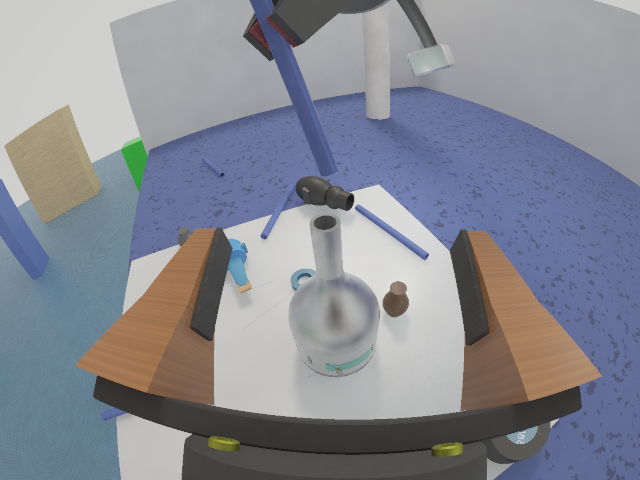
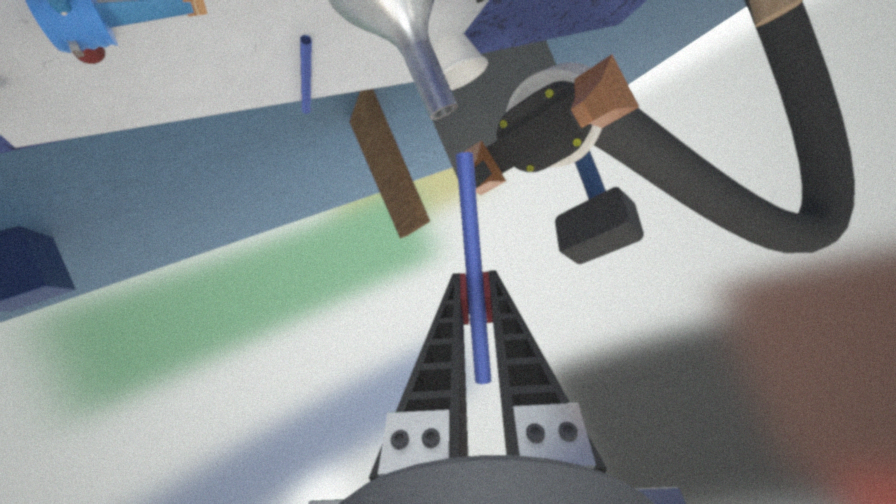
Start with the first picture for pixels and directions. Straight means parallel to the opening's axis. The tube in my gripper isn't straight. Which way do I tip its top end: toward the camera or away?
Toward the camera.

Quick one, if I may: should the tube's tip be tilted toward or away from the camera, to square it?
Away

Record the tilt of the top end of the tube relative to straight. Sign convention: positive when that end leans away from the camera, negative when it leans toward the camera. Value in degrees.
12°

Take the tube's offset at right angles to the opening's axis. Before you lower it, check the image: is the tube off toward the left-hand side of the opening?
No

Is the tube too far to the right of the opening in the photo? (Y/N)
Y

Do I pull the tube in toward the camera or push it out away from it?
Pull it in toward the camera, 4 mm.

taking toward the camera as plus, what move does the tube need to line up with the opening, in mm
+4 mm

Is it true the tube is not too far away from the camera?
No

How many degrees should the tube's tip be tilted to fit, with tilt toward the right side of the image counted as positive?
-15°

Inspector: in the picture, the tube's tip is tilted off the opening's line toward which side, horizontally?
Right

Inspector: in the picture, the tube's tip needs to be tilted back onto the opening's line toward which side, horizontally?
Left
